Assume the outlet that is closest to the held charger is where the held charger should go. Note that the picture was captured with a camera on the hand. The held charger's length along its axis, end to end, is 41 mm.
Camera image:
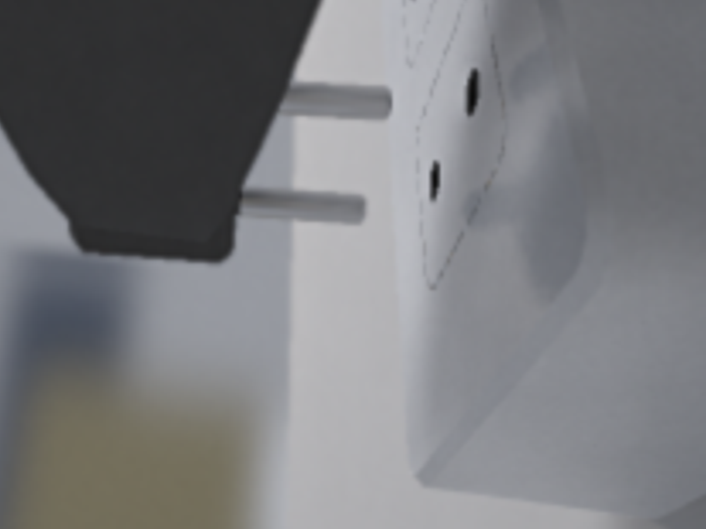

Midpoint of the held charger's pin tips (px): (376, 160)
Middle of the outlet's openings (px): (451, 139)
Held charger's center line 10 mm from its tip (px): (298, 155)
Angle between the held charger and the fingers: 91°
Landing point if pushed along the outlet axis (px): (455, 167)
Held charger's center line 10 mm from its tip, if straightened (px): (298, 152)
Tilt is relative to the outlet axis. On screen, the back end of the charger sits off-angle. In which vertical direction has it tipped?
Down
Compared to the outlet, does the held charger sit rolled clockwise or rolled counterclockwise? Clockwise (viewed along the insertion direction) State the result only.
Counterclockwise
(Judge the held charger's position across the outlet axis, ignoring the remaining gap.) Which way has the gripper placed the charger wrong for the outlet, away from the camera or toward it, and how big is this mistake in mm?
Toward the camera, 2.9 mm.
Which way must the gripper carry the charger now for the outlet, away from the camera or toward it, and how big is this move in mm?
Away from the camera, 2.9 mm.
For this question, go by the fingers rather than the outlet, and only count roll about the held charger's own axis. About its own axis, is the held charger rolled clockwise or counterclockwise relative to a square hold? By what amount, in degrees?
0°
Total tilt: 2°
